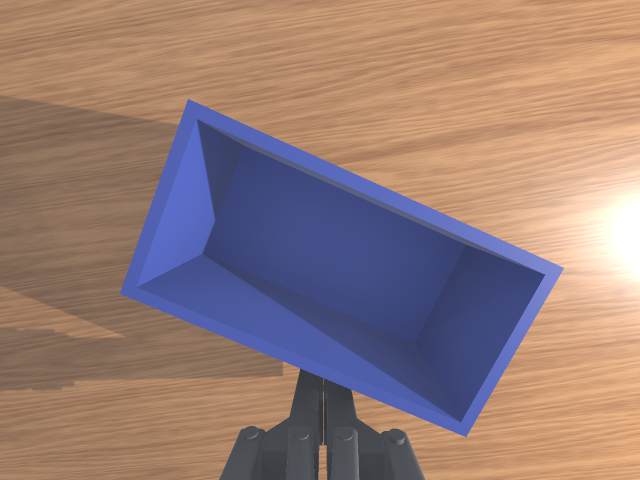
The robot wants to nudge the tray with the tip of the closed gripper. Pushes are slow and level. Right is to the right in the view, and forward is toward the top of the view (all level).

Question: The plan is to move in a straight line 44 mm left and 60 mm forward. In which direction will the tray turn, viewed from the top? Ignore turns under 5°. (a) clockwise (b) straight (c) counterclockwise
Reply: a
